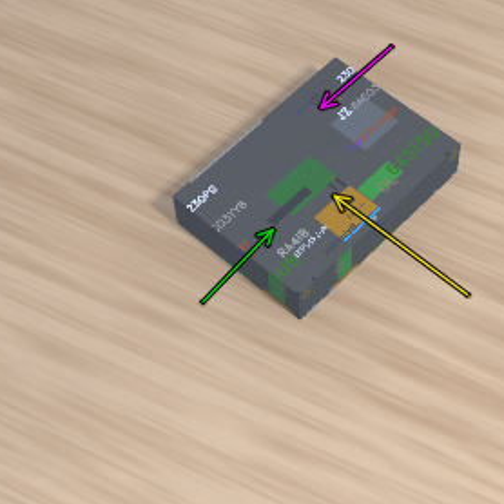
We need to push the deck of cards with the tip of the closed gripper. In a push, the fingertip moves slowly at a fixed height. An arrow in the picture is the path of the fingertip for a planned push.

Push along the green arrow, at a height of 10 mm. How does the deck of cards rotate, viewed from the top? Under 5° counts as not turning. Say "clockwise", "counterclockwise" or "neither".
neither
